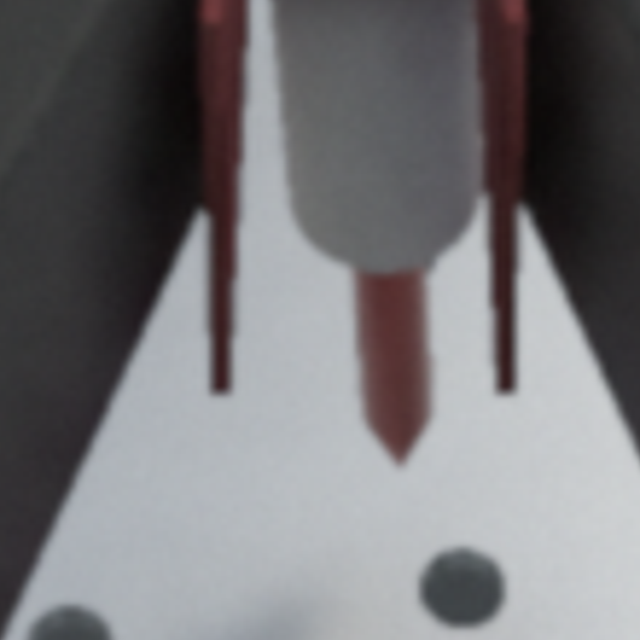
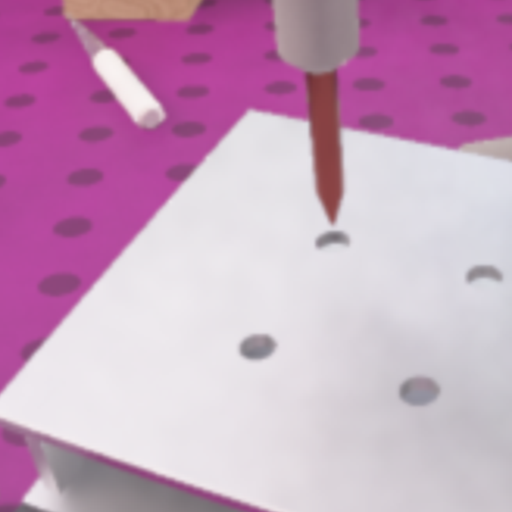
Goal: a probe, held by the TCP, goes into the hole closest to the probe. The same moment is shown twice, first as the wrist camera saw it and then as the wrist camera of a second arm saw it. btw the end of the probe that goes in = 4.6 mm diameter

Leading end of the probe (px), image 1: (400, 463)
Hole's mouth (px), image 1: (462, 588)
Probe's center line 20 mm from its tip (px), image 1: (390, 297)
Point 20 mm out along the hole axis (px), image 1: (469, 433)
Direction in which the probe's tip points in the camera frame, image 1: [0.04, 0.67, 0.74]
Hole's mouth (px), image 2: (332, 241)
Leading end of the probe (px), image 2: (332, 225)
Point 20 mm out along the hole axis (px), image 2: (320, 138)
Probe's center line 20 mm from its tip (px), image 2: (324, 117)
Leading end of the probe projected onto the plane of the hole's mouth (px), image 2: (337, 265)
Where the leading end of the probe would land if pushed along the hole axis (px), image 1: (399, 524)
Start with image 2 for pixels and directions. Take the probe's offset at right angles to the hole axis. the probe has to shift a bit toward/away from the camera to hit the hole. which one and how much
away, 6.1 mm
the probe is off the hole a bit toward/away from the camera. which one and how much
toward, 6.1 mm
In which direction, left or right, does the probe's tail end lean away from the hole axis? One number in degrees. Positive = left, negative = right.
-2
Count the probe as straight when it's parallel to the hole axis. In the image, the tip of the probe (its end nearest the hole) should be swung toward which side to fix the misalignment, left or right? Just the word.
right
